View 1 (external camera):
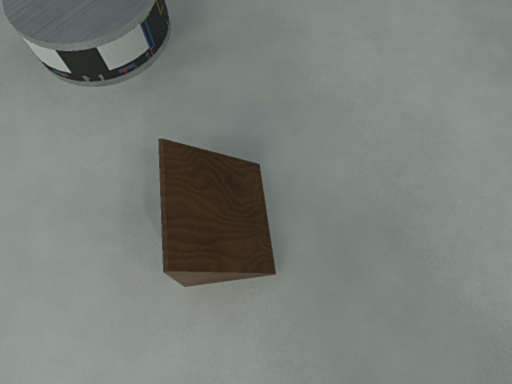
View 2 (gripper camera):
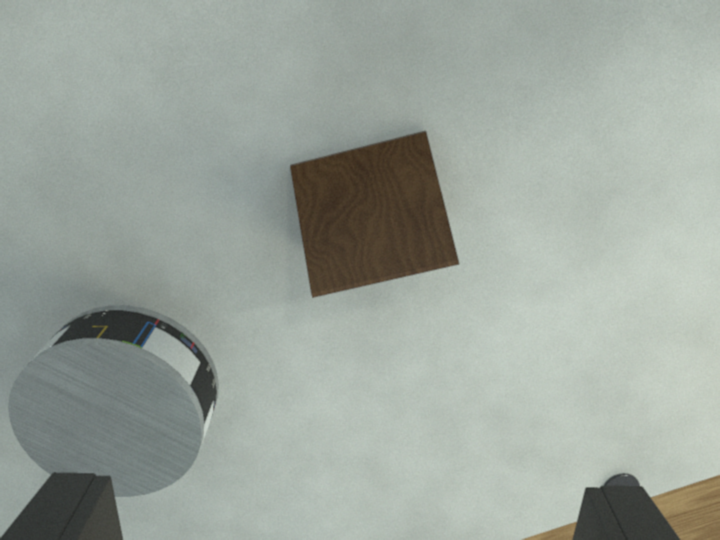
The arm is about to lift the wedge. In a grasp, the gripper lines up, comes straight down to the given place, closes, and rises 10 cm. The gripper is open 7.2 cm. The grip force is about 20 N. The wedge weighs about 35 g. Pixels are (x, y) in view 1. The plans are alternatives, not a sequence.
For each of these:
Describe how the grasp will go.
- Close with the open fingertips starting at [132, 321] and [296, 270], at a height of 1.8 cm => It slips out as the fingers close.
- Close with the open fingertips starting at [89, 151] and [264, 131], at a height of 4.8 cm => The fingers miss it, and close on air.
